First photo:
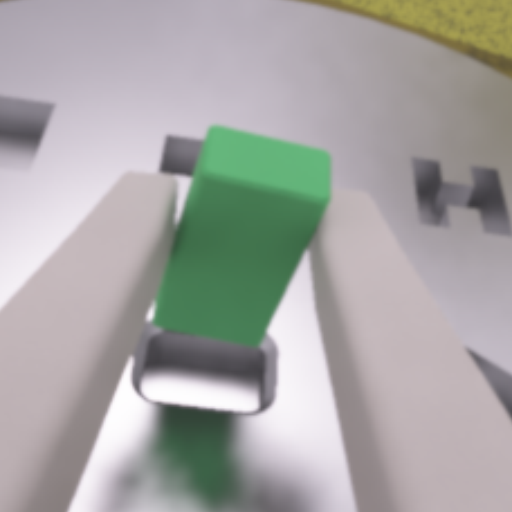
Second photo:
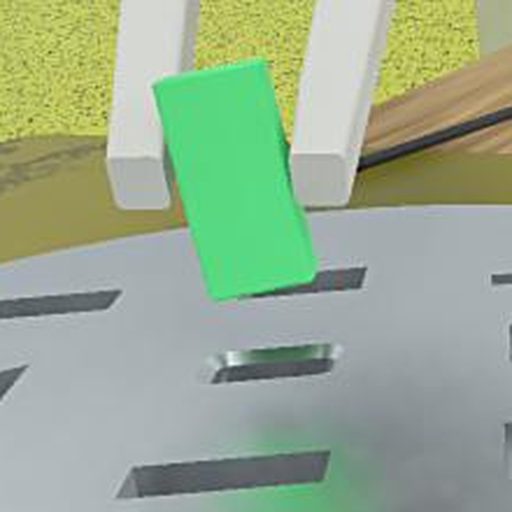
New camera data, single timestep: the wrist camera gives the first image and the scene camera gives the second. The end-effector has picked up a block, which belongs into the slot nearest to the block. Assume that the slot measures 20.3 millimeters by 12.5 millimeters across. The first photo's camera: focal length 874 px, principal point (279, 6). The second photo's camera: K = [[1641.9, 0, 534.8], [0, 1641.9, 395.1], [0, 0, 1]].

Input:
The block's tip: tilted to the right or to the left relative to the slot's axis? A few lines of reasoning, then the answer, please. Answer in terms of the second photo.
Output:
Tip at (265, 286)
30 mm back along its center line: (218, 105)
If it were straight, that would be at (238, 104)
The difference has a component of 20.1 px to the left
At about 6.4 px/mm, that's 20.1 / 6.4 = 3.1 mm
Its back end leans asin(3.1 / 30) = 6° that way, so its tip points to the right
Final answer: Right

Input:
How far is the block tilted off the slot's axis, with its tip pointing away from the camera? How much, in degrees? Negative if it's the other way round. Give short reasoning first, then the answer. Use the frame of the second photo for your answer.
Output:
If it were straight, the block would be seen about 75° from end-on
It's seen about 80° from end-on
Its back end leans 80 - 75 = 5° further from the camera, so its tip points nearer to the camera
Final answer: -5

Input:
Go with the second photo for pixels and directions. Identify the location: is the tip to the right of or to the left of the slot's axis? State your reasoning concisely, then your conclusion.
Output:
Tip at (265, 286), slot at (270, 363)
Gap along the axis ≈ 13.3 mm
Pushed straight in, it lands at (276, 362)
Its miss has a component of 6.0 px to the right
Scale that way ≈ 6.06 px/mm
Offset = 6.0 / 6.06 = 1.0 mm
Final answer: Right
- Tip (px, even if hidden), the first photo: (209, 311)
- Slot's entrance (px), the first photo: (206, 363)
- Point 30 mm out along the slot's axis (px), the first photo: (229, 239)
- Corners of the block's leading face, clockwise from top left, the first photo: (162, 277), (261, 298), (257, 346), (153, 325)
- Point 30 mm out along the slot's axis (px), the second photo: (244, 187)
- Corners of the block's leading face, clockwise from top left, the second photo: (221, 290), (317, 270), (310, 282), (212, 302)
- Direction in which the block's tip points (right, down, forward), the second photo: [0.20, 0.94, 0.28]
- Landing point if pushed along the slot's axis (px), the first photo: (200, 362)
